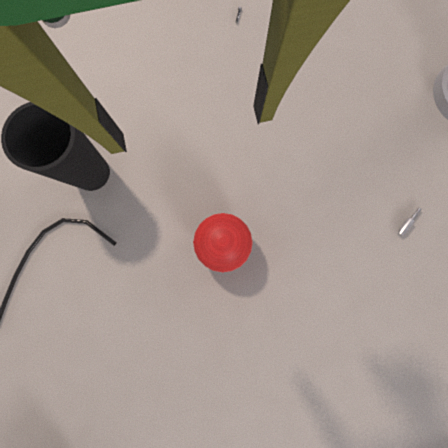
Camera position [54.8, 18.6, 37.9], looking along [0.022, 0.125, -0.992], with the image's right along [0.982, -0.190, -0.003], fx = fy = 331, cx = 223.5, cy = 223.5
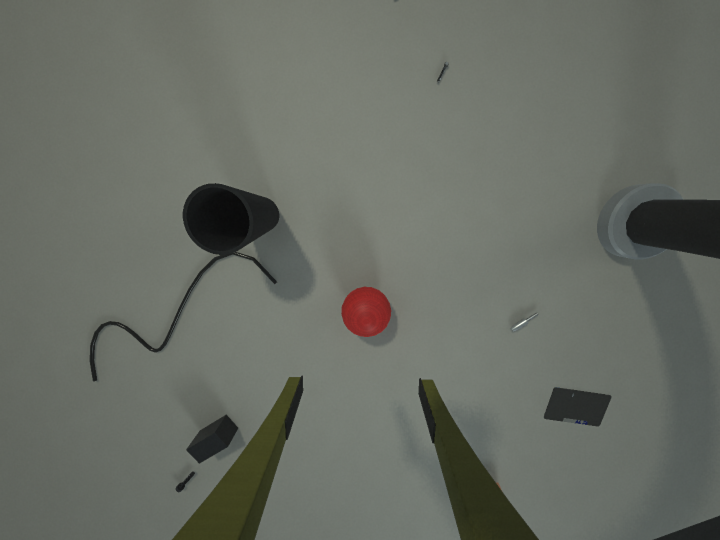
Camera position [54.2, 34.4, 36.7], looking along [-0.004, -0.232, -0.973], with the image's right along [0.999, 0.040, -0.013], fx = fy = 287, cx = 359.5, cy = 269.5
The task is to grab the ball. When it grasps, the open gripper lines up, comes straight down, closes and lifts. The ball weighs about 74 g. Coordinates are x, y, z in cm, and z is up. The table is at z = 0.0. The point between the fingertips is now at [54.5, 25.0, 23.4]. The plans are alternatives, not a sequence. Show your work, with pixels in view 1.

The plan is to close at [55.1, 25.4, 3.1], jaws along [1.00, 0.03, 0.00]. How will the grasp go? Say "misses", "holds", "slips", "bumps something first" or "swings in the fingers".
Open fingertips: [187, 208] and [242, 196]
Their height above the table: 3.1 cm
Way in: clear.
Between the pads: nothing. They close 0.8 cm to the side of it.
Answer: misses

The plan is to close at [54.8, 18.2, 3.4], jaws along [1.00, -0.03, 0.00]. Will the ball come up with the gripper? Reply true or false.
Open fingertips: [196, 275] and [254, 265]
Their height above the table: 3.4 cm
Way in: clear.
The fingers overlap it by 1.5 cm from their tips.
They only catch its edge, so the first finger pushes it aside.
Answer: false

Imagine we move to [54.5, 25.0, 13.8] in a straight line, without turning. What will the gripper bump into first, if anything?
Path of the gripper's tip: [190, 128] to [203, 181]
Height above the table: 23.4 cm to 13.8 cm
Nothing is in the way.
Answer: Nothing

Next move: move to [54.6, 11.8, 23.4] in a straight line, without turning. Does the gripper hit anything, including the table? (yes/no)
Path of the gripper's tip: [190, 128] to [250, 432]
Height above the table: 23.4 cm to 23.4 cm
Nothing is in the way.
Answer: no

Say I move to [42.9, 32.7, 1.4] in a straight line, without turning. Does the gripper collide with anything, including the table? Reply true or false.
Path of the gripper's tip: [190, 128] to [98, 163]
Height above the table: 23.4 cm to 1.4 cm
After 16.0 cm, a finger hits the cup at [65, 155].
Answer: true
